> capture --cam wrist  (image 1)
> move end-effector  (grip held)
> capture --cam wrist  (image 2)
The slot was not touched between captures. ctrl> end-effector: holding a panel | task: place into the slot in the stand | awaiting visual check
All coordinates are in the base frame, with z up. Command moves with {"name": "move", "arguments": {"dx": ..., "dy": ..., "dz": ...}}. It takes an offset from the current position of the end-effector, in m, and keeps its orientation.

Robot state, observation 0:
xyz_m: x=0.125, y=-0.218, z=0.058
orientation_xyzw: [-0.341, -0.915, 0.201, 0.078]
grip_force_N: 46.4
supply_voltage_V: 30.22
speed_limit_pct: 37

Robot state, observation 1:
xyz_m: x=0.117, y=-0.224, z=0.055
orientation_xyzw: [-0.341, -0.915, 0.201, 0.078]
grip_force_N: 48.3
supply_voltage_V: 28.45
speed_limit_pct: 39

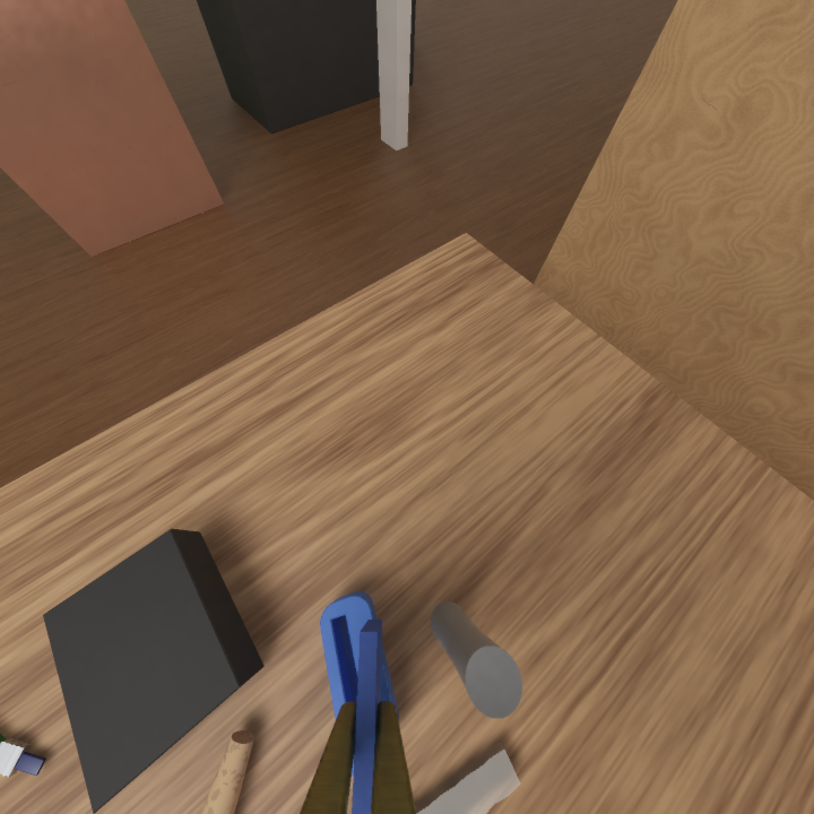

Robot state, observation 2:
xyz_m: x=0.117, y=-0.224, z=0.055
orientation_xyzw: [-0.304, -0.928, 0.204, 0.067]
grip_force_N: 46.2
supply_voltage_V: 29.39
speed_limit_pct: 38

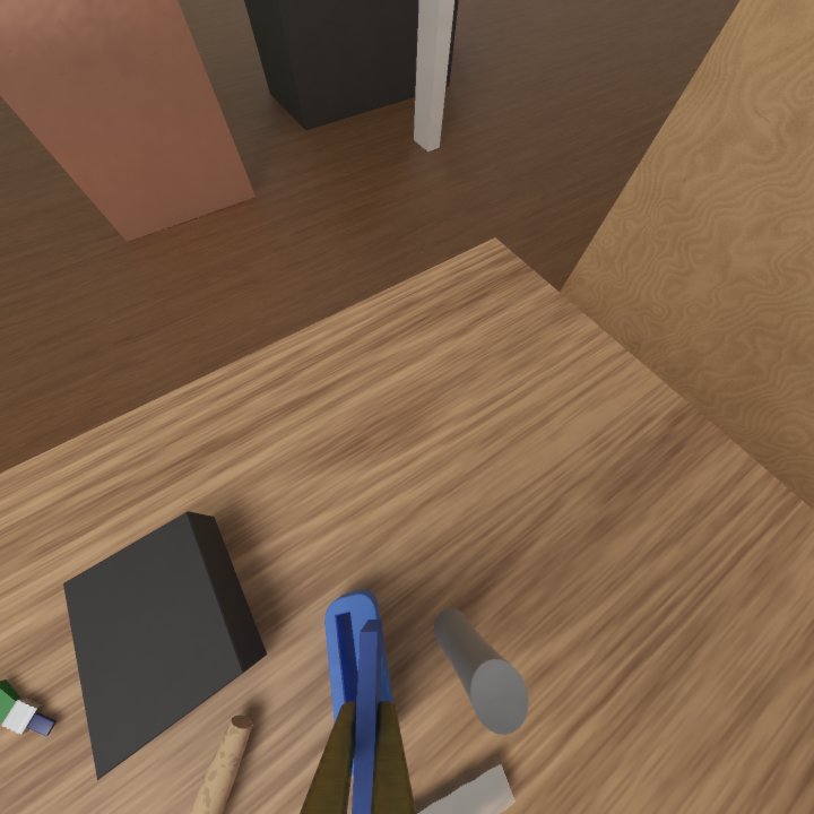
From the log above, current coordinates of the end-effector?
x=0.117, y=-0.224, z=0.055
